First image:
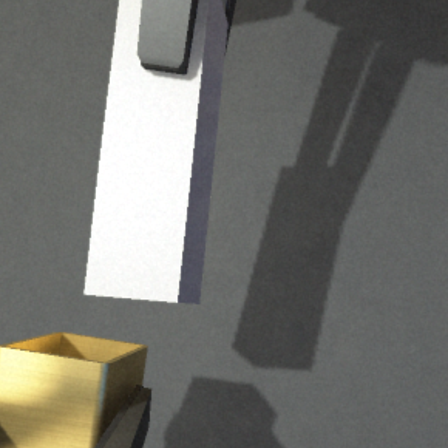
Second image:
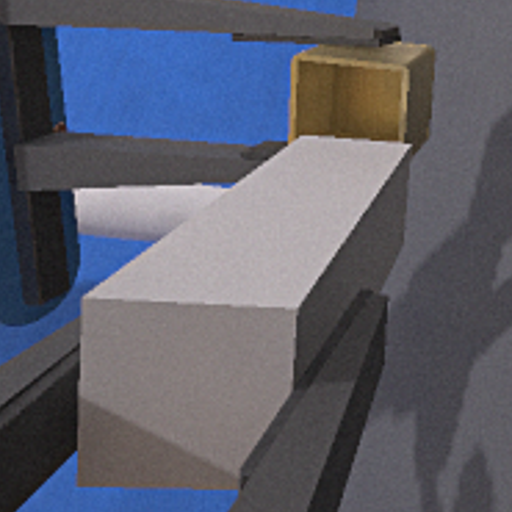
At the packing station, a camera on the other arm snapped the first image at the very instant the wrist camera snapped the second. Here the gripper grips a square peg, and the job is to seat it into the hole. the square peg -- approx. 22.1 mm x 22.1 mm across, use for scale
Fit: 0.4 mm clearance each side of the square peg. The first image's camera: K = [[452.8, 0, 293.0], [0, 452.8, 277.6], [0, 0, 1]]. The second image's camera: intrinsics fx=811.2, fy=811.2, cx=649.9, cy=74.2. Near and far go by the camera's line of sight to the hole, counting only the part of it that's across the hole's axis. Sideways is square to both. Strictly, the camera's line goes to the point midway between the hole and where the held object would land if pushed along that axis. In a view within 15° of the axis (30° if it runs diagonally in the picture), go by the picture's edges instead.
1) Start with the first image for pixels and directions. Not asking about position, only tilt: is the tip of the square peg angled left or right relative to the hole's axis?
Right
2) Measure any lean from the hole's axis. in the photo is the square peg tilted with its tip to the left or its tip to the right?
right
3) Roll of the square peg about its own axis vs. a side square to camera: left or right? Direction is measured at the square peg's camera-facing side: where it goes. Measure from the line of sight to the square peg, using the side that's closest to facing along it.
Left
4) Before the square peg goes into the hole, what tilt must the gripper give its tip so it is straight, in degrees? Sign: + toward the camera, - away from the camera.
-6°
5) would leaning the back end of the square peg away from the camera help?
no
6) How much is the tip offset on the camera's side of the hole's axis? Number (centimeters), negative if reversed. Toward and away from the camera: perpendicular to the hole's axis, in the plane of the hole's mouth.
-0.08
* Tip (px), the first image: (147, 299)
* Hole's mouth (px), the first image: (80, 345)
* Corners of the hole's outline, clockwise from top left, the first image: (4, 346), (61, 332), (143, 345), (104, 362)
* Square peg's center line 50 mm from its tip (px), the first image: (167, 112)
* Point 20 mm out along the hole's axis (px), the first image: (92, 265)
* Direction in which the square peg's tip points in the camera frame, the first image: [-0.09, 0.99, -0.07]
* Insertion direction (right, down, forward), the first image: [-0.15, 0.99, 0.02]
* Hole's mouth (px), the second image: (347, 115)
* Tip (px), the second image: (353, 190)
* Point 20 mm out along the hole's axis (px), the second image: (314, 139)
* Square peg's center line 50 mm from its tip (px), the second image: (279, 283)
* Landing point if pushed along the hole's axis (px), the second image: (372, 171)
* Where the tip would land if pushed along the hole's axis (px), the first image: (139, 349)
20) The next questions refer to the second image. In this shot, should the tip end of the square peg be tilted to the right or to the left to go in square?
It should be tilted to the right.
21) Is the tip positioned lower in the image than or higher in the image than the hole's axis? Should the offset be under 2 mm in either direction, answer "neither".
Lower
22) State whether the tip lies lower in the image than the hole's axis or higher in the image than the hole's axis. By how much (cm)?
Lower, 1.32 cm
